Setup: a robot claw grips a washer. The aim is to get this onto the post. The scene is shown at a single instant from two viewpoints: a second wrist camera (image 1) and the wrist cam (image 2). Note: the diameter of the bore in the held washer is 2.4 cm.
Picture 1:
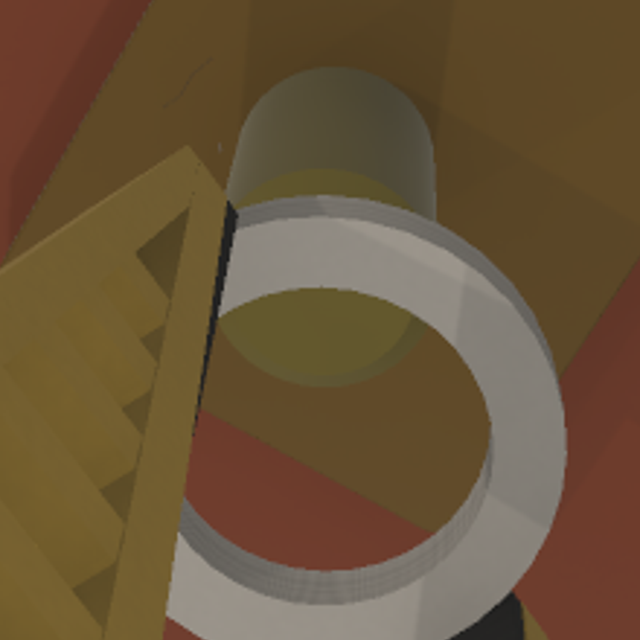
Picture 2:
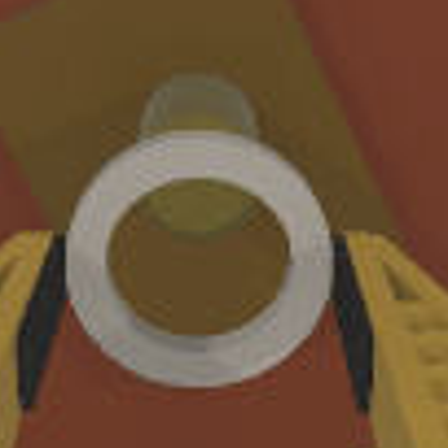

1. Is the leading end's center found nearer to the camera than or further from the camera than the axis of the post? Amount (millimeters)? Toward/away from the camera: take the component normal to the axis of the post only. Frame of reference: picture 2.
Further, 1.5 mm
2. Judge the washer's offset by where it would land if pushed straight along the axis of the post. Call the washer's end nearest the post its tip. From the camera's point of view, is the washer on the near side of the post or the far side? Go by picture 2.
The far side.
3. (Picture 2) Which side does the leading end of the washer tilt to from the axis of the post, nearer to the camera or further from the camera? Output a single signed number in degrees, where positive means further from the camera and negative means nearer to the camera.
0.0
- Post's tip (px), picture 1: [322, 287]
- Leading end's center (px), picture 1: [324, 419]
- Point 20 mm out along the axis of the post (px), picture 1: [312, 385]
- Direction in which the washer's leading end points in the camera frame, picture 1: [0.03, -0.23, 0.97]
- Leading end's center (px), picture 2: [198, 254]
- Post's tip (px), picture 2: [197, 182]
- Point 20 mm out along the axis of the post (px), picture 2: [197, 224]
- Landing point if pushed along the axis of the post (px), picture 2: [198, 192]
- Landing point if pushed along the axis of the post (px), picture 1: [336, 277]
